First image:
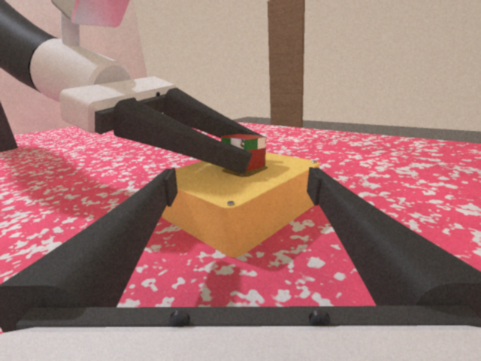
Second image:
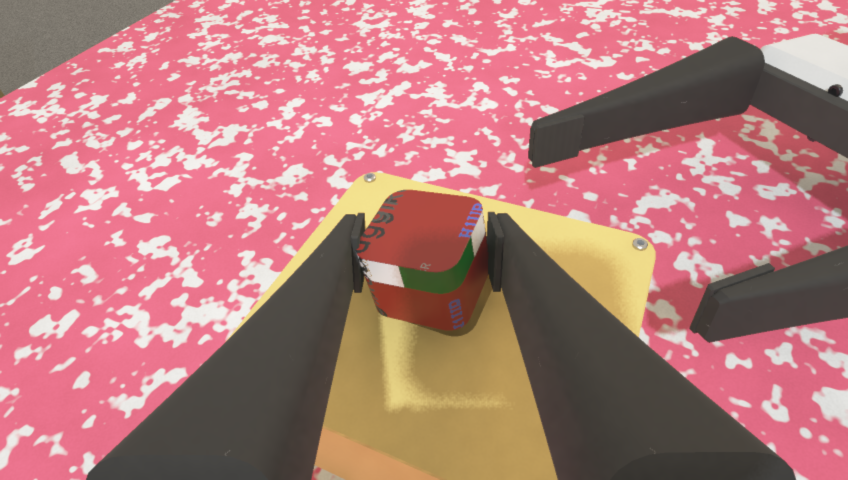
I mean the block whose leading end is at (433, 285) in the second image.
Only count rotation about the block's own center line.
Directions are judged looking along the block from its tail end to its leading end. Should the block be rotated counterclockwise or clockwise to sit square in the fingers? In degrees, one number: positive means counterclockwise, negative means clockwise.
23
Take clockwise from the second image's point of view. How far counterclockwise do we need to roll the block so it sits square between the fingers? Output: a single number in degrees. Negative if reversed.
23
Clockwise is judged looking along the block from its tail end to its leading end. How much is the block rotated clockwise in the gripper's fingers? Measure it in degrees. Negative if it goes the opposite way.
23
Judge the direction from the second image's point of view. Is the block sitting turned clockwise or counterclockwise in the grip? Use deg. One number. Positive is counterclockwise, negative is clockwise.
-23
